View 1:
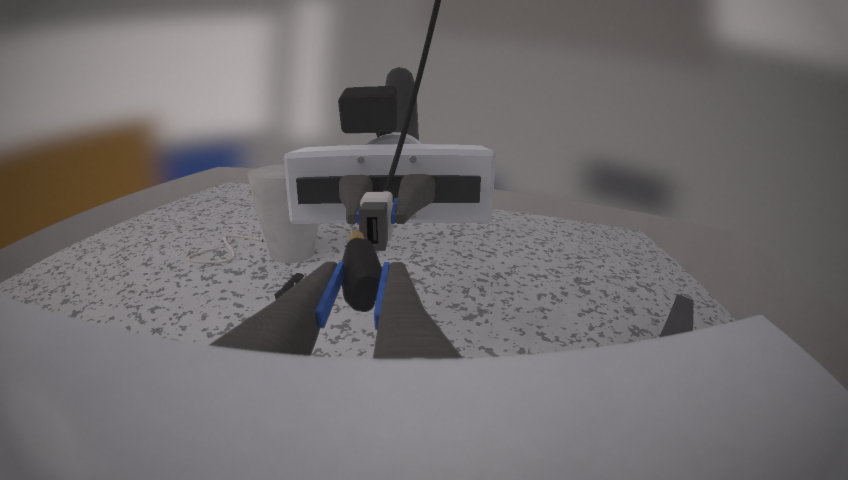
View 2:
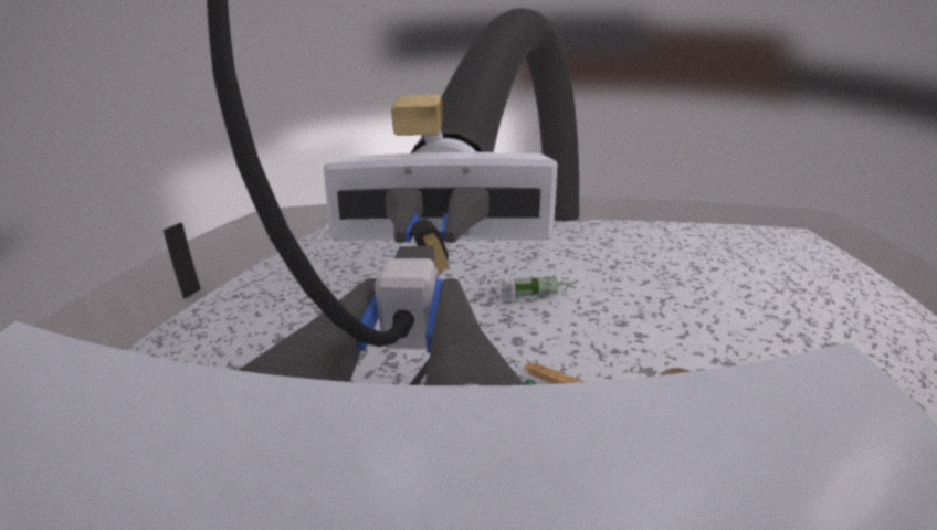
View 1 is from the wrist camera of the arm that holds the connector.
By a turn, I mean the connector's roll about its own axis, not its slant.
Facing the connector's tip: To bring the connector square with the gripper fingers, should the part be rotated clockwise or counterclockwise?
clockwise
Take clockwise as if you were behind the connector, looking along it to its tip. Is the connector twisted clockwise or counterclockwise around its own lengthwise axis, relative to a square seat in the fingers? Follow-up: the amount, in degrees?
clockwise, 20.1°
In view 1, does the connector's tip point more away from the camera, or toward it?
away
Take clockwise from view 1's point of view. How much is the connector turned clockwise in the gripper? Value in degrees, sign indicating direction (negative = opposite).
20.1
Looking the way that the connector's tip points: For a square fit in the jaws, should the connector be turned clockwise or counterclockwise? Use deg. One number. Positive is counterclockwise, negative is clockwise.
20.1
